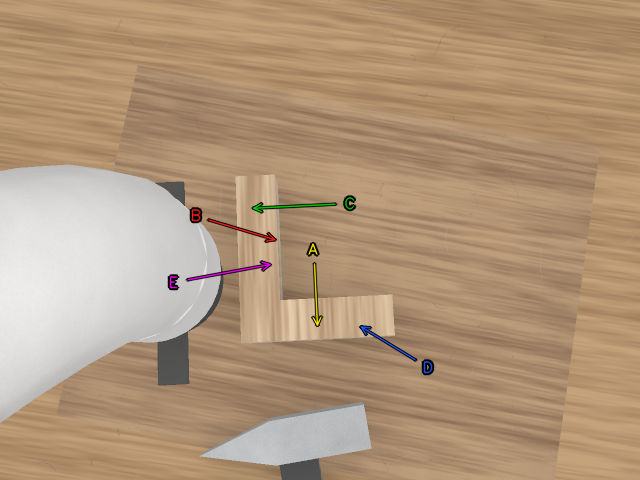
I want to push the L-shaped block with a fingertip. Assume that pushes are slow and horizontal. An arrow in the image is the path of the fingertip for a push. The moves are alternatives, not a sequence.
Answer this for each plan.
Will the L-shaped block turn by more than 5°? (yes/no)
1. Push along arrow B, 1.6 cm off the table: yes
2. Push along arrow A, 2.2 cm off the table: yes
